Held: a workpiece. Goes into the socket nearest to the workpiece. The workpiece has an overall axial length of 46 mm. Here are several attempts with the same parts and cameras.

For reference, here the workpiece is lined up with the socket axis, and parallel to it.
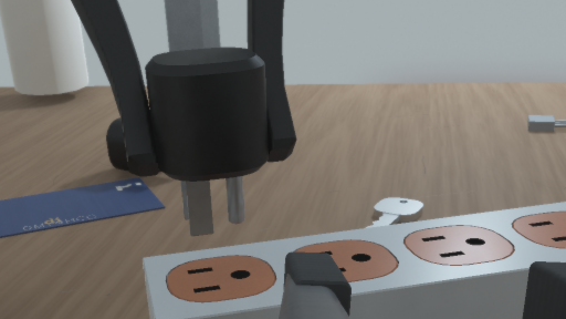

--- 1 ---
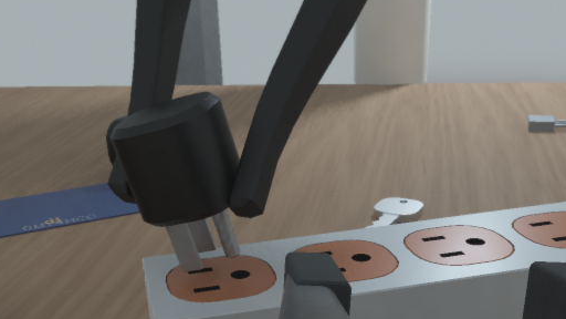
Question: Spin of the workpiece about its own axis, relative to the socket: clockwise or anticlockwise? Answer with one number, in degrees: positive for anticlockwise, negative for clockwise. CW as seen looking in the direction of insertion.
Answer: -29
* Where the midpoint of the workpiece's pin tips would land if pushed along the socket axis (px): (216, 269)
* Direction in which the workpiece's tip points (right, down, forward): [0.30, 0.86, 0.42]

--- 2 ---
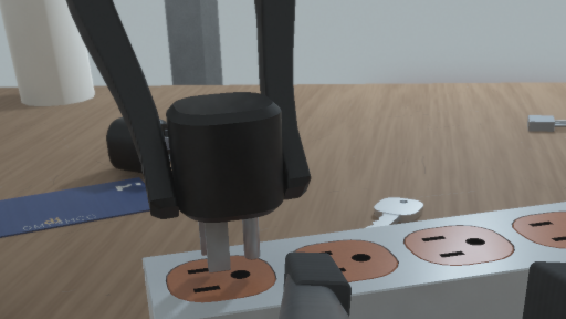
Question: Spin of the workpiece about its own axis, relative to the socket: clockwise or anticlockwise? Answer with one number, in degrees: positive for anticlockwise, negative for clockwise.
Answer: 0
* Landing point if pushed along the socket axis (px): (233, 272)
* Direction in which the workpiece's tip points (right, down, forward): [0.05, 0.89, 0.46]

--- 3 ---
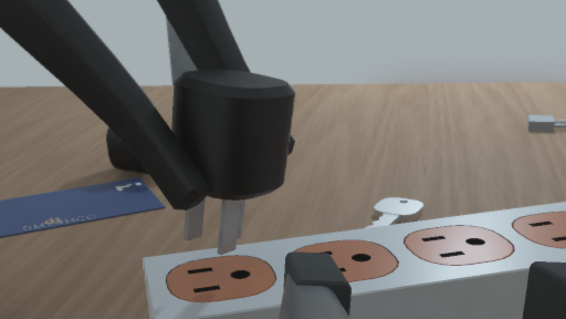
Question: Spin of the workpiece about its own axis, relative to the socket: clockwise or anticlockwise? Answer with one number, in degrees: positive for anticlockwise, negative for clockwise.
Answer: 39
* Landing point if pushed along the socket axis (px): (223, 274)
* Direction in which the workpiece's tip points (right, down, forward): [-0.10, 0.90, 0.43]

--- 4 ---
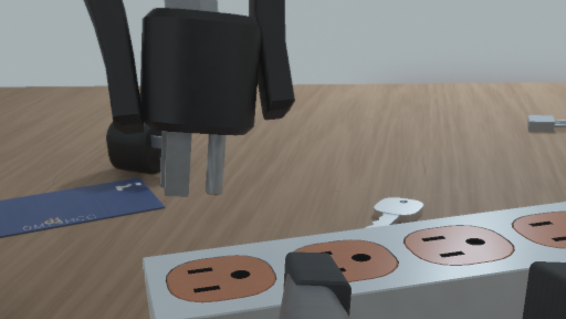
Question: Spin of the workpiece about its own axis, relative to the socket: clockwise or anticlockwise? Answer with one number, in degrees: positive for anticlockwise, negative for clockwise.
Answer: 0
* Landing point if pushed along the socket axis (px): (200, 281)
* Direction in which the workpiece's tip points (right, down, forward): [-0.08, 0.95, 0.30]

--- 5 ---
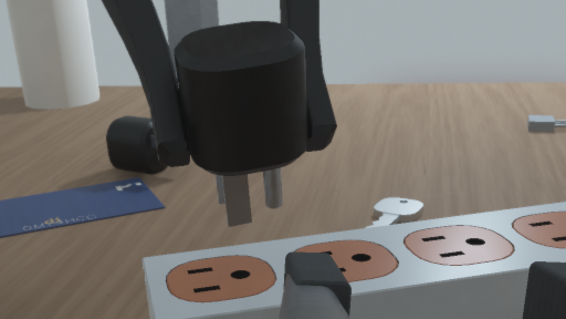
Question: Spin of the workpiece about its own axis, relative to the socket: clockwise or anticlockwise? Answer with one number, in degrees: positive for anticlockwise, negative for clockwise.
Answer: 0
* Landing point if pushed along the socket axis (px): (257, 284)
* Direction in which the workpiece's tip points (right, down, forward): [0.09, 0.80, 0.60]

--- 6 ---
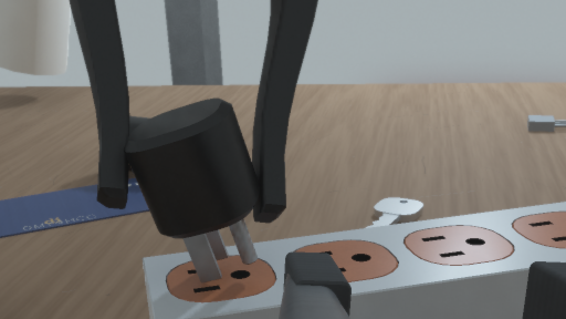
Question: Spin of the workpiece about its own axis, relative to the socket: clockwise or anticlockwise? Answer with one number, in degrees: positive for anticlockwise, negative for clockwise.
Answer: -20
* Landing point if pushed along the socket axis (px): (232, 273)
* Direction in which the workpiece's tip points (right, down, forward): [0.32, 0.83, 0.45]

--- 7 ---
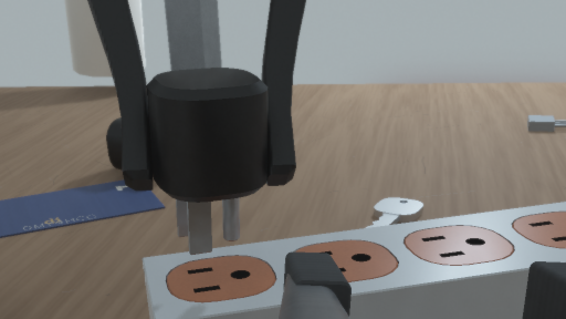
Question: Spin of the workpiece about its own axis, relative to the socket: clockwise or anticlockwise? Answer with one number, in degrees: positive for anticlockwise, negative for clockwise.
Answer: 7
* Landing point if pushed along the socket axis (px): (214, 277)
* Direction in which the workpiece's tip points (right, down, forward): [0.00, 0.88, 0.48]
